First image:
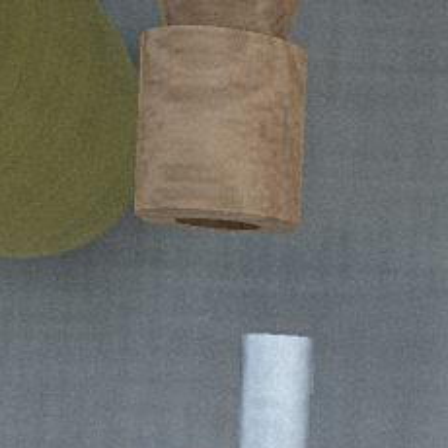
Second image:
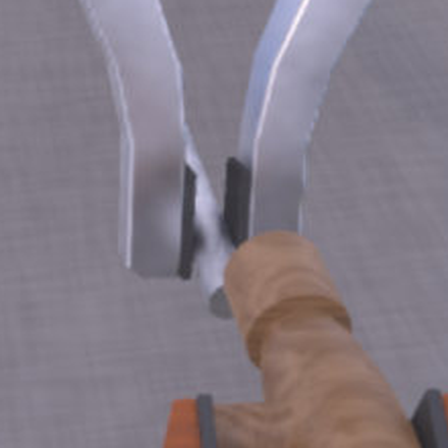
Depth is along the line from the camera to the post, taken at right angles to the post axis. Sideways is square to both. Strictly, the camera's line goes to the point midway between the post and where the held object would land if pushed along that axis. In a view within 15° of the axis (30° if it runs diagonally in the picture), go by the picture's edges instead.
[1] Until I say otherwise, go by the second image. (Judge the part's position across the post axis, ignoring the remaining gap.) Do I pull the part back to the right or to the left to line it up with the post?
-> left
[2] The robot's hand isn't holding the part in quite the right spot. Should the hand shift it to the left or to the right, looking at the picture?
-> It should shift it to the left.
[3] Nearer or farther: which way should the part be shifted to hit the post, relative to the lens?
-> Farther
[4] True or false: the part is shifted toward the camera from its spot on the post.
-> True
